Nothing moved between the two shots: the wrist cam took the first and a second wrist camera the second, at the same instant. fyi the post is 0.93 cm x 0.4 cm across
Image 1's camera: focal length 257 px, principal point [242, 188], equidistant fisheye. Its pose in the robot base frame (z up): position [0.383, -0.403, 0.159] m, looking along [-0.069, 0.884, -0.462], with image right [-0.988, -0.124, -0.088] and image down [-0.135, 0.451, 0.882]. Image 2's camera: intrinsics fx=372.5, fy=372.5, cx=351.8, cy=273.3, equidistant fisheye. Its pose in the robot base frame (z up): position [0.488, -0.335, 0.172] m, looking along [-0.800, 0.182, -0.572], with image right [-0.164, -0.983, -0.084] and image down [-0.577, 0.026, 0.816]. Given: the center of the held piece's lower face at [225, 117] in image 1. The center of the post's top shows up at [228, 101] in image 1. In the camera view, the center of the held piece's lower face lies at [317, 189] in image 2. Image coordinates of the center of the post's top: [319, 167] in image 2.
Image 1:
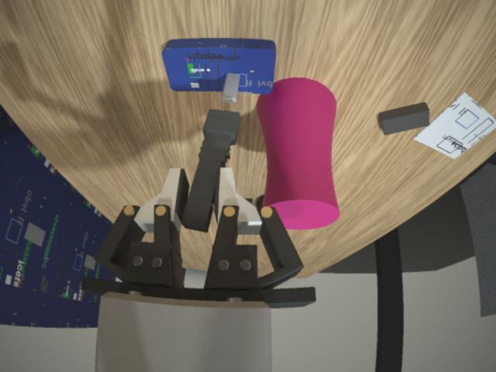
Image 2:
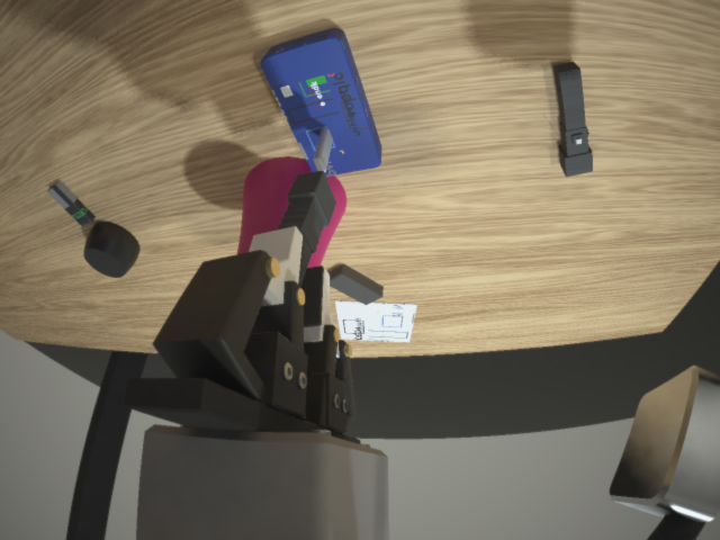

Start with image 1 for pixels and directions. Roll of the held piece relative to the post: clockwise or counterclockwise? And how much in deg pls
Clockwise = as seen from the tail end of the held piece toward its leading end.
0.0°
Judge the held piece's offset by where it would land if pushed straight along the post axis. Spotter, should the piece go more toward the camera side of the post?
No
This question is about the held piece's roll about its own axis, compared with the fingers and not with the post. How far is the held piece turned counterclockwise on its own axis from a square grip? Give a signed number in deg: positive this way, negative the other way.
0.7
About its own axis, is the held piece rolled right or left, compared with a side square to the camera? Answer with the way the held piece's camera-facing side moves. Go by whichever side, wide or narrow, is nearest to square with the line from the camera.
Left
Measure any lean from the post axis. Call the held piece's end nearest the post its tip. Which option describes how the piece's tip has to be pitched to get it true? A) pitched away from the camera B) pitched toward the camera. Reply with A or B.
A
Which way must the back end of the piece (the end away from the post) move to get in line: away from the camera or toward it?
Toward it
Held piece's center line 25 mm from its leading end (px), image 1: [214, 153]
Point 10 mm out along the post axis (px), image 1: [226, 112]
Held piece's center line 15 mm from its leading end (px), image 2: [307, 212]
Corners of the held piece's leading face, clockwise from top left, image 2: [296, 174], [323, 169], [337, 203], [311, 206]
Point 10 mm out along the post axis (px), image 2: [315, 181]
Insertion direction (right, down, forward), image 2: [0.08, -0.82, 0.57]
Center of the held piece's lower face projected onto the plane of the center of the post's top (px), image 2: [322, 166]
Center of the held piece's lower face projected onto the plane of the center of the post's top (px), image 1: [228, 99]
